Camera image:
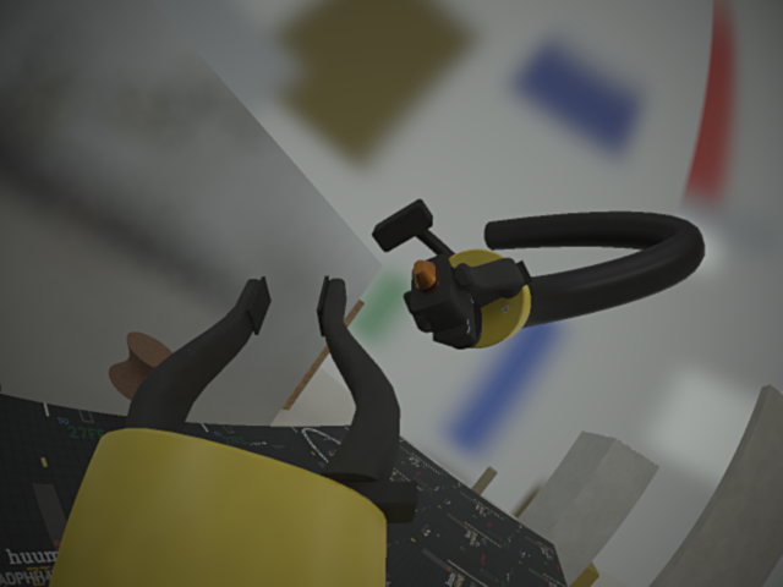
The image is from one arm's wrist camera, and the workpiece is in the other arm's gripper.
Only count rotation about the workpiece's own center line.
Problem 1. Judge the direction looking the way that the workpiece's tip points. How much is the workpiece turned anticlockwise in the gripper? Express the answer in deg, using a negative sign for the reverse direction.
9

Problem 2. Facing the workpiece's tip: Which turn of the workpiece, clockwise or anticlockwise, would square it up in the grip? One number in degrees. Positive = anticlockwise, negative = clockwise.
9

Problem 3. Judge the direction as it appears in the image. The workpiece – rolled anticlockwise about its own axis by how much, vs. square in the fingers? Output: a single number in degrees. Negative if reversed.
-9
